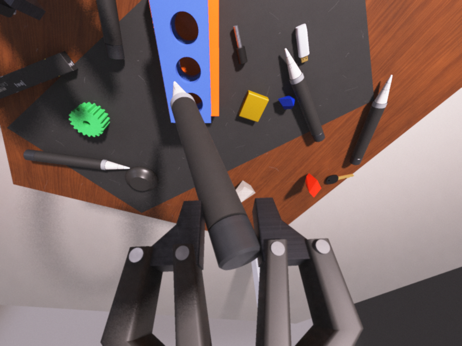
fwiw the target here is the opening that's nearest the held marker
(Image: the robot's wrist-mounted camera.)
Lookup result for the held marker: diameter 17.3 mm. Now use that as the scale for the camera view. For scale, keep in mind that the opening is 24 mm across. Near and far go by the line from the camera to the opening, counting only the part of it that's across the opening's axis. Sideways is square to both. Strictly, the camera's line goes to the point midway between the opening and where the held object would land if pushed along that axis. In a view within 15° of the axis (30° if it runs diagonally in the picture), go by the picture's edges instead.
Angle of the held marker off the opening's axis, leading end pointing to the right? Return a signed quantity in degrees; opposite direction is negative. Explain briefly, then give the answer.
Leading end at [174, 82]
50 mm back along its center line: [186, 115]
If it were straight, that would be at [162, 108]
The difference has a component of 25.4 px to the right
At about 1.65 px/mm, that's 25.4 / 1.65 = 15.4 mm
Its back end leans asin(15.4 / 50) = 18° that way, so its leading end points to the left
=> -18

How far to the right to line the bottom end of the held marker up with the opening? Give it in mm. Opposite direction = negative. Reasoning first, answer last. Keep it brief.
Leading end at [174, 82], opening at [188, 70]
Gap along the axis ≈ 36.3 mm
Pushed straight in, it lands at [180, 70]
Its miss has a component of 7.7 px to the left
Scale that way ≈ 1.14 px/mm
Offset = 7.7 / 1.14 = 6.8 mm
=> 6.8

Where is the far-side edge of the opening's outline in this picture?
[183, 82]

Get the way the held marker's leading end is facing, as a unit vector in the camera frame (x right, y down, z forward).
[-0.34, -0.72, 0.61]

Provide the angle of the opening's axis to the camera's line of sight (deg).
16

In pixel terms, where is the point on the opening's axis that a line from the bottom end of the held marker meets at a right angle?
[183, 83]
